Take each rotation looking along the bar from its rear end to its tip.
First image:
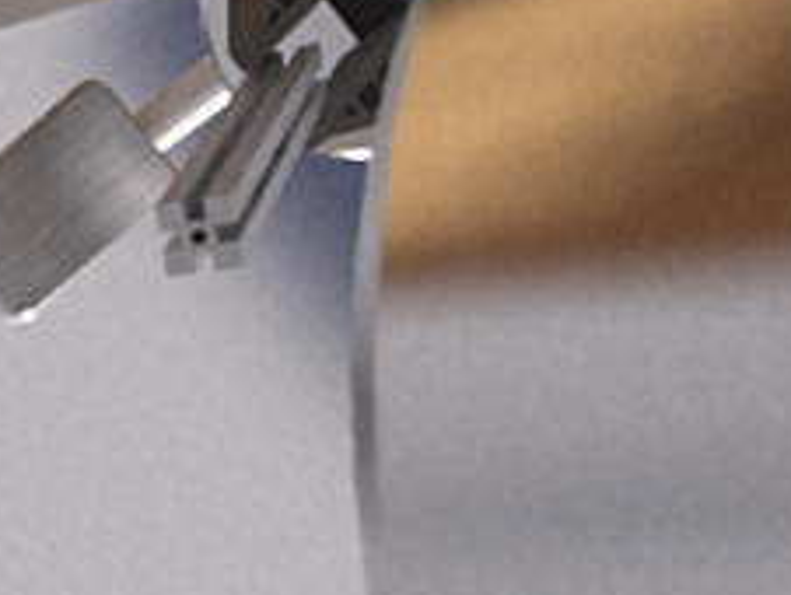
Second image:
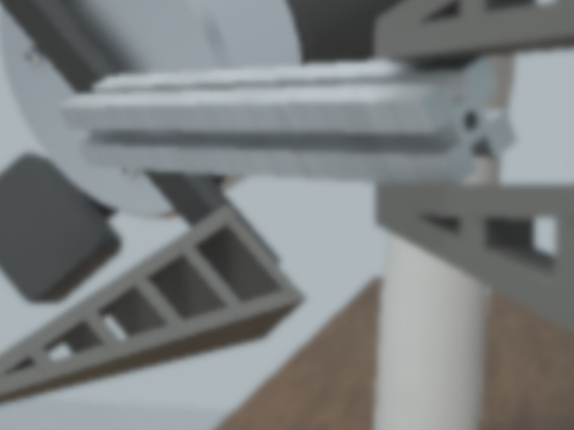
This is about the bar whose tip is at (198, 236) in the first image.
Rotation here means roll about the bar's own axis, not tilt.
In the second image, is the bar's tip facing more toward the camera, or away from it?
Away
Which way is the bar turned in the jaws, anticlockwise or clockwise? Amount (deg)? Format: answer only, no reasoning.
Anticlockwise, 29.6°
